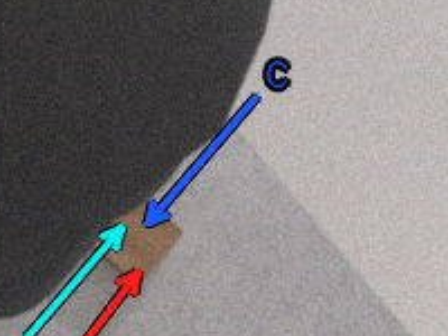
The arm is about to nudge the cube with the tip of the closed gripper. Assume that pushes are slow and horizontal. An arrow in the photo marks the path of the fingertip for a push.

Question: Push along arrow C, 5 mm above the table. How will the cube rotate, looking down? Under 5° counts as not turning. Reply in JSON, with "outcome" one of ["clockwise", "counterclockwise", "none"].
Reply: {"outcome": "none"}
